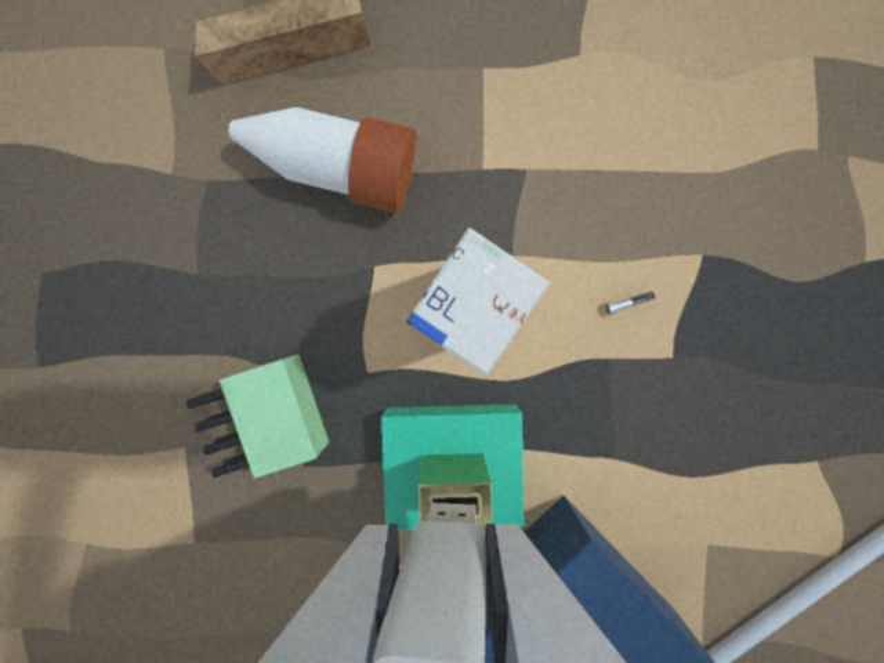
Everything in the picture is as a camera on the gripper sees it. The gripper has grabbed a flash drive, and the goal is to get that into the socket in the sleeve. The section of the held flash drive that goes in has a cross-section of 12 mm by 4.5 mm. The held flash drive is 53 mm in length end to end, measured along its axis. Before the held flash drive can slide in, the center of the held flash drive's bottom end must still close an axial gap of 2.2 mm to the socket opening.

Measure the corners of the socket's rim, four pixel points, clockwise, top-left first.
(432, 497), (478, 496), (478, 514), (432, 516)

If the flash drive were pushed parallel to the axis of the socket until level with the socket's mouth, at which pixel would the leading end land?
(453, 507)

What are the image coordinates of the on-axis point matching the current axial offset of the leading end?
(455, 510)

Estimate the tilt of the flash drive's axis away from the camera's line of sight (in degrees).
28 deg

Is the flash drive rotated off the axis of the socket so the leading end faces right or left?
right

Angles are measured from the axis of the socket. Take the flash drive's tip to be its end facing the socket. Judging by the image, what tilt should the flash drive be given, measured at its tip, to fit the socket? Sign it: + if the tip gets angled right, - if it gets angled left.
-6°

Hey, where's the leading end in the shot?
(453, 511)

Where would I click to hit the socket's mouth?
(455, 506)

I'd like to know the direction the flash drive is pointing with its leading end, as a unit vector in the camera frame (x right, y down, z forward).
[0.11, -0.11, 0.99]

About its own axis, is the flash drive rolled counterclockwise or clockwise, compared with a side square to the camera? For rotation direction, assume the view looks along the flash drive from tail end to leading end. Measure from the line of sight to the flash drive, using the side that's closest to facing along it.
counterclockwise

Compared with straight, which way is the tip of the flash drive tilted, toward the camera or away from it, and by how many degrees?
Toward the camera, 2°

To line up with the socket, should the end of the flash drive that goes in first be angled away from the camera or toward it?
away
